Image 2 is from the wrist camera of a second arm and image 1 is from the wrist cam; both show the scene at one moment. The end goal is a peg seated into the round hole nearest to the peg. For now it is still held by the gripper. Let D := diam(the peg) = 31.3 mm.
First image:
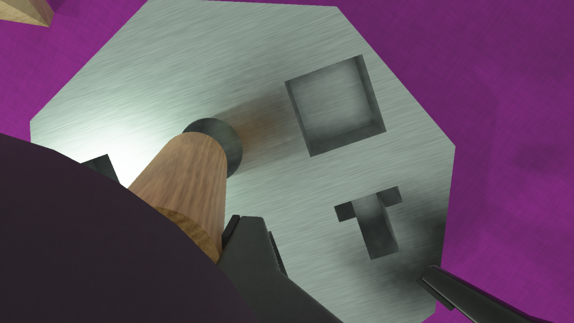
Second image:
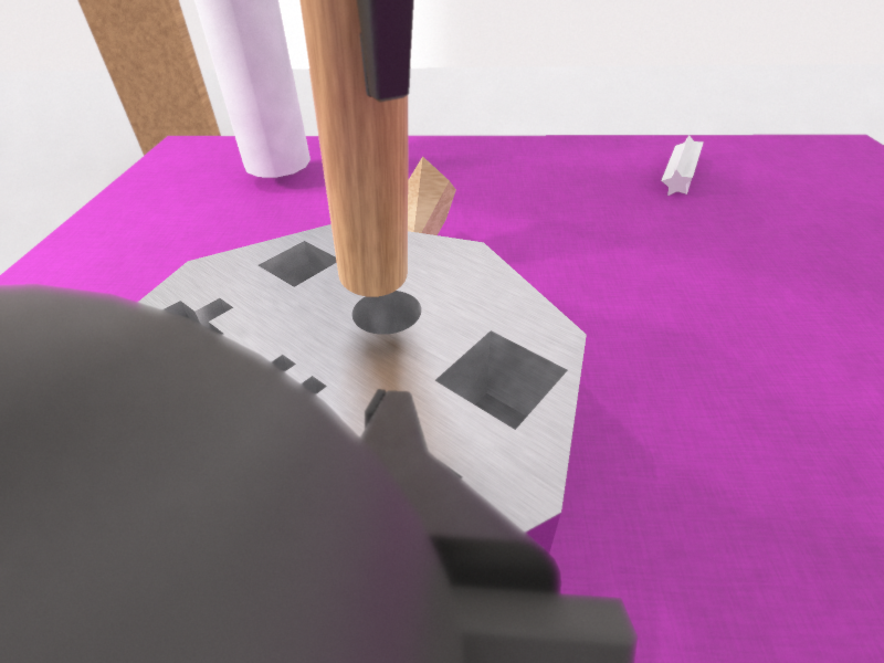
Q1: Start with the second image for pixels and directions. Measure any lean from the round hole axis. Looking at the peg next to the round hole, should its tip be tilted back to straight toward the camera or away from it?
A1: Its tip should be tilted back toward the camera.

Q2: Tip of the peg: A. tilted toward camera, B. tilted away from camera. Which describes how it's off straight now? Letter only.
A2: B

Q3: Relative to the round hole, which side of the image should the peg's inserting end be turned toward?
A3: Right

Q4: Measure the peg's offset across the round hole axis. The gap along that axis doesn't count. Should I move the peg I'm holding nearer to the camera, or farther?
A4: I should move it nearer.

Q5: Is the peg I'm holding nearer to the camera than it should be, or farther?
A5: It's farther than it should be.

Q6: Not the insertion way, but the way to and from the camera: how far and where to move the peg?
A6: 1.7 mm closer to the camera

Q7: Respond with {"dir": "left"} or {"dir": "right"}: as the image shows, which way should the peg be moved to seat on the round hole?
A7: {"dir": "right"}

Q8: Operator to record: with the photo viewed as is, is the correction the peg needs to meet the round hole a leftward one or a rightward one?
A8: Rightward
